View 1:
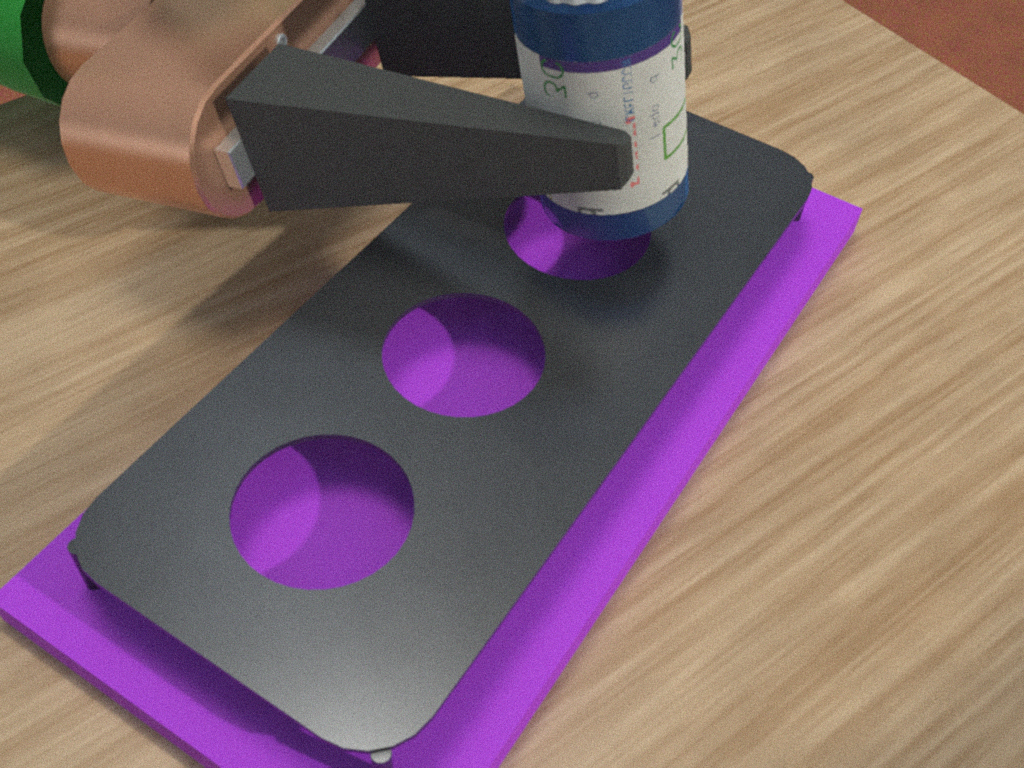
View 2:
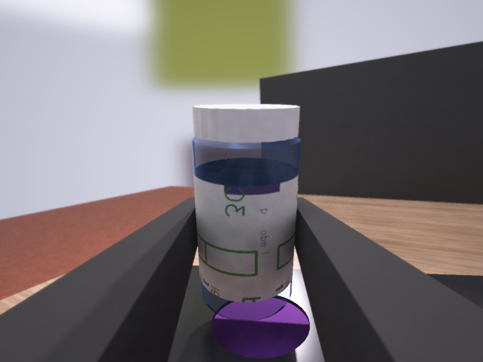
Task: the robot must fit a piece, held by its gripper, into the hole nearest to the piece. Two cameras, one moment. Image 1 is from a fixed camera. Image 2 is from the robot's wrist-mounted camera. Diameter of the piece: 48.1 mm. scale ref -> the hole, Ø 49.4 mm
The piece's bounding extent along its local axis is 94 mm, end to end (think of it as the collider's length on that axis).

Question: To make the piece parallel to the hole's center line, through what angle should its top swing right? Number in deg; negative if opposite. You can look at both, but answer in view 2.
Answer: -2
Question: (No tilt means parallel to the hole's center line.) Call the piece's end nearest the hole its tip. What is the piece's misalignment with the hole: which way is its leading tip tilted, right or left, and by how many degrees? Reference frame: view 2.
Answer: Left, 2 degrees
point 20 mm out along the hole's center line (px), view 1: (583, 181)
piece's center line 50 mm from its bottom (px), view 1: (601, 63)
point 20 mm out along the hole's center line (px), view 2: (258, 282)
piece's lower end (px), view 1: (614, 195)
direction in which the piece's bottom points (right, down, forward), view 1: [0.14, 0.66, 0.74]
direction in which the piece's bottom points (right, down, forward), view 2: [0.00, 0.96, 0.29]
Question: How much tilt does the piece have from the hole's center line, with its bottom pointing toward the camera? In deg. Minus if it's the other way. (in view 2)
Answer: -11
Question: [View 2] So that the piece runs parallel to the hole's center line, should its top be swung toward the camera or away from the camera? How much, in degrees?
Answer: away, 11°
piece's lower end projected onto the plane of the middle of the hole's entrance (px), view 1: (610, 223)
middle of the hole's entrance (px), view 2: (260, 319)
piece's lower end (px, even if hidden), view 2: (246, 287)
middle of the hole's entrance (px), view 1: (577, 227)
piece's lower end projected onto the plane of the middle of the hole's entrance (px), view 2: (246, 309)
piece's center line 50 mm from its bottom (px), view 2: (246, 201)
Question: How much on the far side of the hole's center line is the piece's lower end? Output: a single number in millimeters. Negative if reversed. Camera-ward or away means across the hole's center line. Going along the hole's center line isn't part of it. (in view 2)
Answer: 9.2
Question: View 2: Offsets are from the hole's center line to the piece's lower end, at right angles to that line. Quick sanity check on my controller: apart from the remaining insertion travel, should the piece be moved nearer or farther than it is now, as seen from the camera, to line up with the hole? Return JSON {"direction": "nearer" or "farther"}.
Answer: {"direction": "nearer"}
